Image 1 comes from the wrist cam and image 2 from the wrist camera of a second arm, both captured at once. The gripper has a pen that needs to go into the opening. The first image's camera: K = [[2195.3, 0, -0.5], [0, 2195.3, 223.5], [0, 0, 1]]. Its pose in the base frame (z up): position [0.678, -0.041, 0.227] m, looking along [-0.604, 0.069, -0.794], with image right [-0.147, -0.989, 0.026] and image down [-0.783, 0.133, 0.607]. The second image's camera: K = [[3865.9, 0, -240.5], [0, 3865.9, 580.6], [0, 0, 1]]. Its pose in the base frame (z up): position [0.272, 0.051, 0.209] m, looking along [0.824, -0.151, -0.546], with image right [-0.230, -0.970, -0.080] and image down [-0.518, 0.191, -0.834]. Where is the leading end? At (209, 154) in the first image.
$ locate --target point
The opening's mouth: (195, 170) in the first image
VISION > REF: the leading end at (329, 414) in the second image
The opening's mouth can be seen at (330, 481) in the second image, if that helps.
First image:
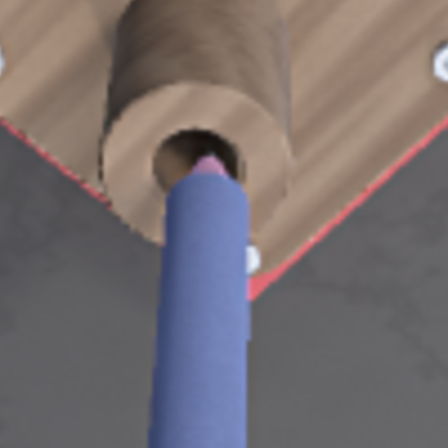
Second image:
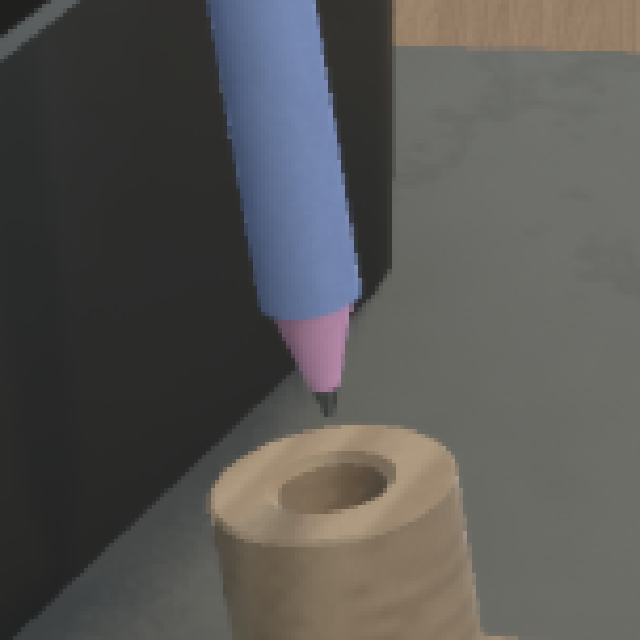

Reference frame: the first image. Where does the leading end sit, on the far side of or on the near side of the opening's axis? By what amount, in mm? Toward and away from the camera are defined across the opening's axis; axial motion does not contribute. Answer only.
4 mm to the near side

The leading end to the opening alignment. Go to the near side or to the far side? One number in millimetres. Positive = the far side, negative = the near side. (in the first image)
4

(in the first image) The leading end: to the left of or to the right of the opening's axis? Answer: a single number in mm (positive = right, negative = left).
1
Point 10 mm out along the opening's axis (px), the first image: (192, 217)
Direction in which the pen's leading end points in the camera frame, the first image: [0.10, -0.52, 0.85]
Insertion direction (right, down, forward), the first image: [0.10, -0.52, 0.85]
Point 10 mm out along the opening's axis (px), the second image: (313, 376)
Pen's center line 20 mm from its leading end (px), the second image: (293, 200)
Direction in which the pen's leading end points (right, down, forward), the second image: [0.21, 0.86, 0.46]
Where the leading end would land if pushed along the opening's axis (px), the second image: (336, 456)
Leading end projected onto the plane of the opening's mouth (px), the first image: (210, 135)
